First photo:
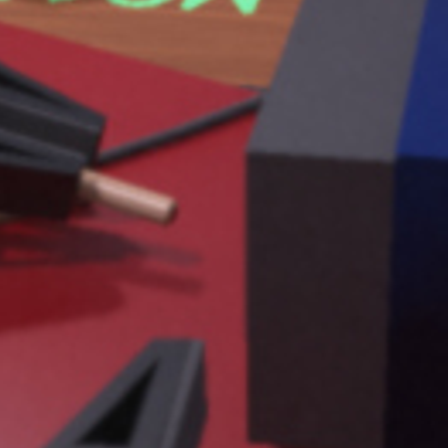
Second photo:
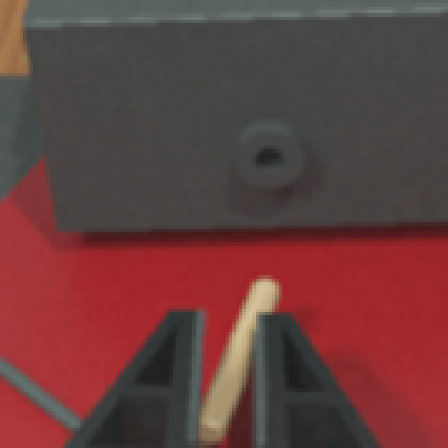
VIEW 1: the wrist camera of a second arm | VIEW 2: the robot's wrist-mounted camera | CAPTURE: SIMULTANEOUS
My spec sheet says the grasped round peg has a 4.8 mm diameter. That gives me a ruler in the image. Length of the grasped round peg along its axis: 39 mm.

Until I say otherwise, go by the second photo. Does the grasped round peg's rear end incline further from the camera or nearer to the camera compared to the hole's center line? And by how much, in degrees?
8° nearer
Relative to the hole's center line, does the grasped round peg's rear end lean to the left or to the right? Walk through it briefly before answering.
Tip at (266, 289)
30 mm back along its center line: (222, 397)
If it were straight, that would be at (269, 418)
The difference has a component of 46.7 px to the left
At about 6.37 px/mm, that's 46.7 / 6.37 = 7.3 mm
Its rear end leans asin(7.3 / 30) = 14° that way, so its tip points to the right
Final answer: Left
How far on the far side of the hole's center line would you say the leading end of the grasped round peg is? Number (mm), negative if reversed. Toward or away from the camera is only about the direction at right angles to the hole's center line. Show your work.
The second photo: tip at (266, 289), hole at (269, 160)
The first photo: tip at (173, 214), hole at (281, 147)
Let g be the gap along the axis, d the offset away from the second photo's camera, and s the offset to the right in the second photo
s ≈ -1.1 mm
In the second photo it looks 22.5 mm out along the axis: 0.6 g + 0.8 d = 22.5
In the first photo it looks 17.1 mm out along the axis: 0.99 g - 0.06 d + 0.11 s = 17.1
Solving: g = 18.3 mm, d = 14.4 mm
Final answer: 14.4
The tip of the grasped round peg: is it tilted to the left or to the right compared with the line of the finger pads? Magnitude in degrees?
14° right
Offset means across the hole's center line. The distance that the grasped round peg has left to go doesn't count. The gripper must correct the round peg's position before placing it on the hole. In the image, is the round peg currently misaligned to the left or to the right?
To the left
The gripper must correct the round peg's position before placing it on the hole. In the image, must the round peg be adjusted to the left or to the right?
To the right
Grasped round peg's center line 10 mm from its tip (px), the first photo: (120, 197)
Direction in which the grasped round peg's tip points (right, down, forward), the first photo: [0.93, 0.31, -0.18]
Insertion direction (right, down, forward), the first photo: [1.00, 0.08, -0.04]
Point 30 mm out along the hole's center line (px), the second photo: (273, 272)
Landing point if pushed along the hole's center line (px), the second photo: (265, 223)
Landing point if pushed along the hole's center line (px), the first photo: (281, 222)
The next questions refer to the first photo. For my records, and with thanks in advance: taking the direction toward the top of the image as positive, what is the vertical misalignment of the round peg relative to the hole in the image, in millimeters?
-12.3 mm
